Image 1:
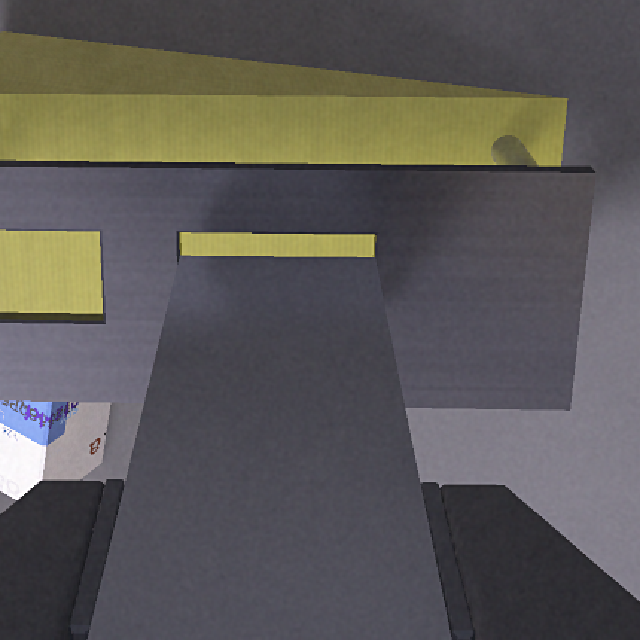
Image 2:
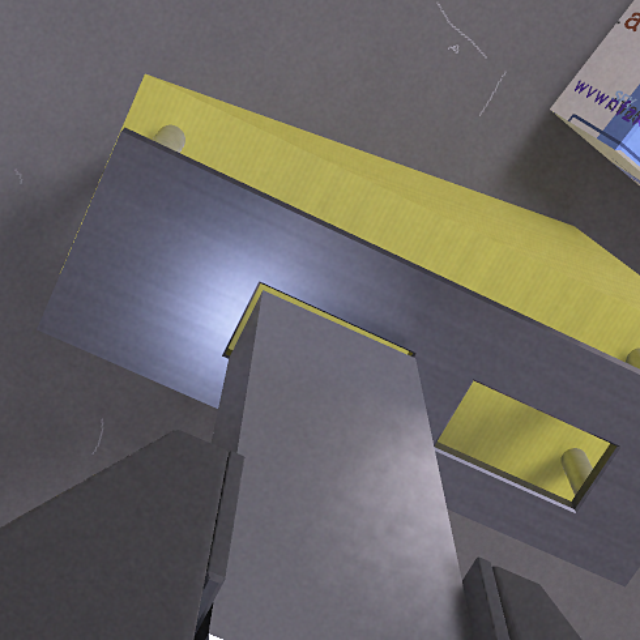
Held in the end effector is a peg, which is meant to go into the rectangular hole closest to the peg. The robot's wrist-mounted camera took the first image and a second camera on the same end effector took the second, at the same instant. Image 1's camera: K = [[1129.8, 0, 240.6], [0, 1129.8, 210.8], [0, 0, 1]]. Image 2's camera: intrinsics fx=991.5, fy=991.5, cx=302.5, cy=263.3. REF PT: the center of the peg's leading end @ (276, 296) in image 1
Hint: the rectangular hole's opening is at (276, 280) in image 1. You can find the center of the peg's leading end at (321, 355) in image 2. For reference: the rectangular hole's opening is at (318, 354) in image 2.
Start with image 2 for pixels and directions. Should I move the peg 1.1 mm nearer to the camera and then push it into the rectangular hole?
No. That move goes the wrong way. Move the peg 1.1 mm further from the camera. Then slide it straight in.
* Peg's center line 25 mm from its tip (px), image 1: (275, 387)
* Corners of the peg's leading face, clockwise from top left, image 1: (189, 260), (364, 262), (362, 331), (191, 329)
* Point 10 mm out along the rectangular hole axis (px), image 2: (318, 383)
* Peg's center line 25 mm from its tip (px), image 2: (321, 438)
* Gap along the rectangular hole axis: 2.6 mm
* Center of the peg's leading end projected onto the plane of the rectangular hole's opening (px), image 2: (322, 348)
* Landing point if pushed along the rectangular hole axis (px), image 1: (277, 288)
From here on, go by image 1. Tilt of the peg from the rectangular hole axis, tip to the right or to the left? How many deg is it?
0 degrees
